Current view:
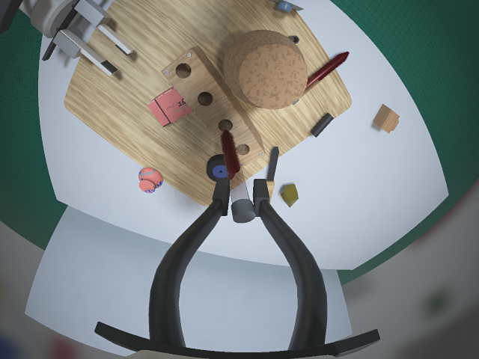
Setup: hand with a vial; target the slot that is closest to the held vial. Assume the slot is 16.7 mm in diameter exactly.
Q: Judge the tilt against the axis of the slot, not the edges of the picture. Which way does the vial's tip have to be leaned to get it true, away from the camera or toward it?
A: Away
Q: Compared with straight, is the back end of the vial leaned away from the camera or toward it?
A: Away from the camera
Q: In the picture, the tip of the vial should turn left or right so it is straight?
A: right
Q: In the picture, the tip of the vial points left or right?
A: left
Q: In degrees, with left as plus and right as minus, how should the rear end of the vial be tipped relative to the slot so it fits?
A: +8°
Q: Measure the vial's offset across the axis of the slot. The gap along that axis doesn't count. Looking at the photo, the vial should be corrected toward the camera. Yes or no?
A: Yes
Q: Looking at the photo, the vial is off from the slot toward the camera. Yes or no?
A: No
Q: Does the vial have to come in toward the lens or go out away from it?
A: in
